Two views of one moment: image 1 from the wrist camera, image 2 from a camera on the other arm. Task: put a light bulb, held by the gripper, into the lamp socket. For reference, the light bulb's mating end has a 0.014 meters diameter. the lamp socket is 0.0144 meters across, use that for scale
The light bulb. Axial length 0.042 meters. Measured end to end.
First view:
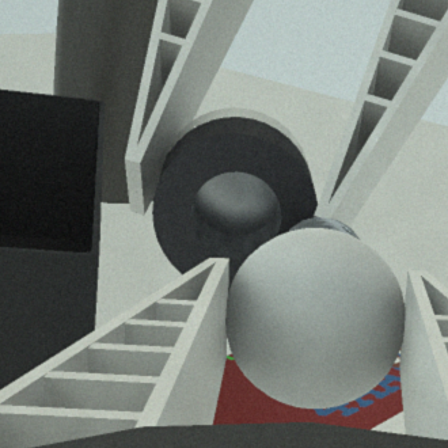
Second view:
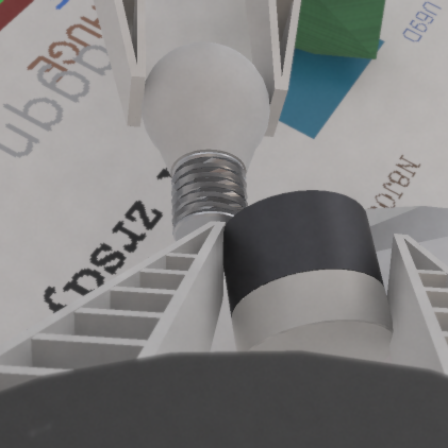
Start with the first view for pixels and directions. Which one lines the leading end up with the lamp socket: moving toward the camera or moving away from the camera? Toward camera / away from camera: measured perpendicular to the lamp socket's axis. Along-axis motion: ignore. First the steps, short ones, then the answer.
The first view: leading end at (321, 256), lamp socket at (236, 216)
The second view: leading end at (211, 235), lamp socket at (294, 233)
Let g be the gap along the axis, d the offset away from the first view's camera, and s the offset to the right in the first view
s ≈ 12.8 mm
In the first view it looks 6.2 mm out along the axis: 0.25 g + 0.96 d - 0.13 s = 6.2
In the second view it looks 2.3 mm out along the axis: 0.86 g - 0.46 d + 0.23 s = 2.3
Solving: g = 3.2 mm, d = 7.4 mm
Final answer: Toward
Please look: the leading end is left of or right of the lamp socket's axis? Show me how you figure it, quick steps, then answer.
Leading end at (321, 256), lamp socket at (236, 216)
Gap along the axis ≈ 3.2 mm
Pushed straight in, it lands at (320, 251)
Its miss has a component of 79.0 px right
Scale that way ≈ 6.18 px/mm
Offset = 79.0 / 6.18 = 12.8 mm
Final answer: Right
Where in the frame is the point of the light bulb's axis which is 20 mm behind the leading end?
(317, 296)
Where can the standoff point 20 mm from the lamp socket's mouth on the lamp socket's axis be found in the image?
(236, 251)
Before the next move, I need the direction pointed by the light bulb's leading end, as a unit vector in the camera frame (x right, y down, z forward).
[-0.04, -0.37, 0.93]
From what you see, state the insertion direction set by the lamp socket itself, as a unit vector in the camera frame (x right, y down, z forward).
[-0.13, -0.37, 0.92]
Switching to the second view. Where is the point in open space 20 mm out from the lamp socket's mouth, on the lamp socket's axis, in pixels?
(276, 143)
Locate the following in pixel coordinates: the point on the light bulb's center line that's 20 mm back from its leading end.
(207, 147)
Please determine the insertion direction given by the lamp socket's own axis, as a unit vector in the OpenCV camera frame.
[0.18, 0.88, -0.44]
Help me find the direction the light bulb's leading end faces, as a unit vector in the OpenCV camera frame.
[0.10, 0.88, -0.47]
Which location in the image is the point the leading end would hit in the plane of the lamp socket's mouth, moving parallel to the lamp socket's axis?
(213, 250)
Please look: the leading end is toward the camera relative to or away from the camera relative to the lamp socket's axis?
Away
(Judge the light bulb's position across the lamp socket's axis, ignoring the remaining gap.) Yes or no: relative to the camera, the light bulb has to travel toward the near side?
Yes
